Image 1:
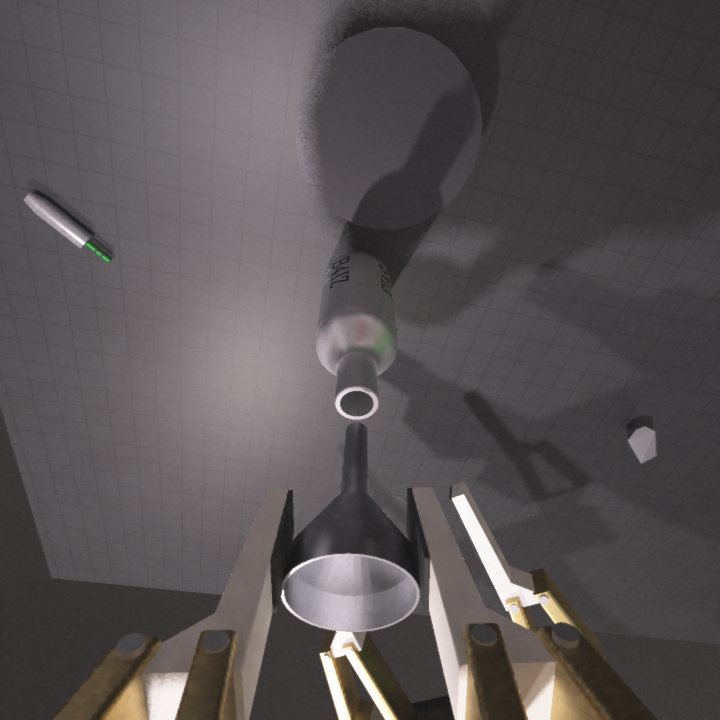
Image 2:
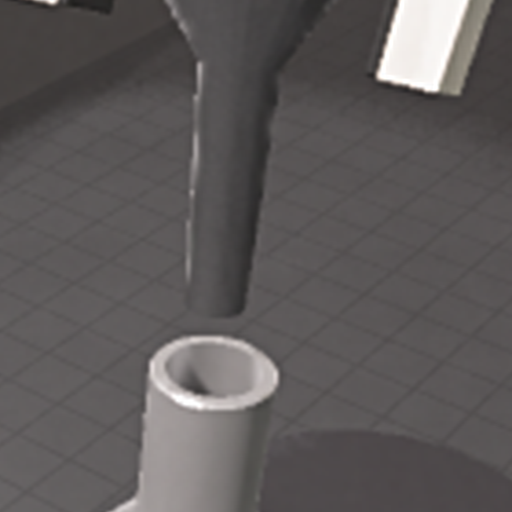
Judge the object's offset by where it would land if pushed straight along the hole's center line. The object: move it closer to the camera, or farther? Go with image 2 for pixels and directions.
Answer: Farther
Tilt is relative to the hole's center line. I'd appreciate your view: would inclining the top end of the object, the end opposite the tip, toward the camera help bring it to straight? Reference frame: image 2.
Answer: Yes
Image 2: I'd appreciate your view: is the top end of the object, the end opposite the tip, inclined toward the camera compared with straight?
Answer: No
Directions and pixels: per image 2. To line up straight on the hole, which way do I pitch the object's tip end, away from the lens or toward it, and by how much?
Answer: Away from the lens, 3°
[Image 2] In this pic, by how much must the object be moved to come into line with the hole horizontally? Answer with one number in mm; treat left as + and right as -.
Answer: -0.9 mm
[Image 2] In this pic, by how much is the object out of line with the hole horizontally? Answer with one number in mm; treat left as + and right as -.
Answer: +0.9 mm
